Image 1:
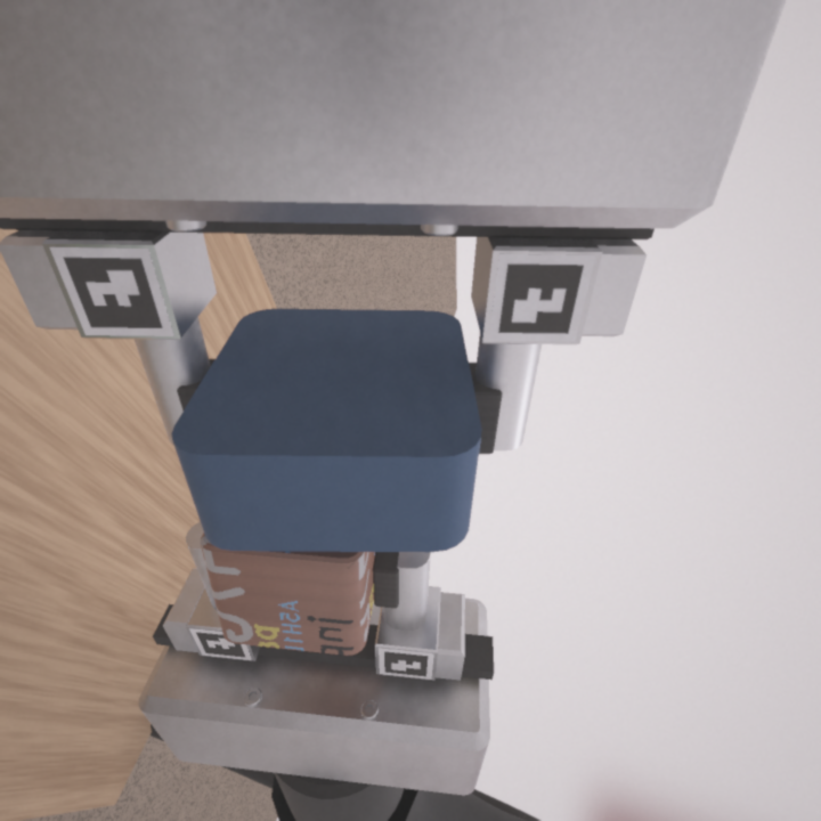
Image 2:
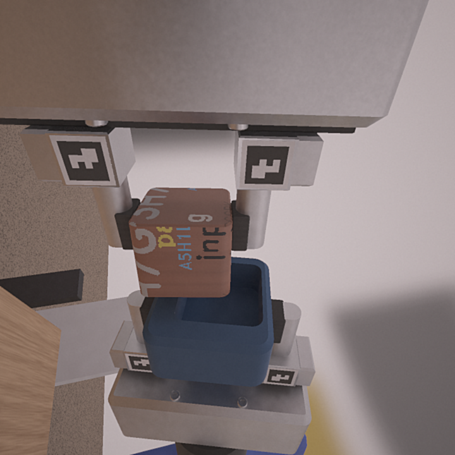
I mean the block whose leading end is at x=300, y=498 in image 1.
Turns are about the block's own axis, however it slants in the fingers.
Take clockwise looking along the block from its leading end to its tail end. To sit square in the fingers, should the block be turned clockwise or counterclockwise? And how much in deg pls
0 degrees

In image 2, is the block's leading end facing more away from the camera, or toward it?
away
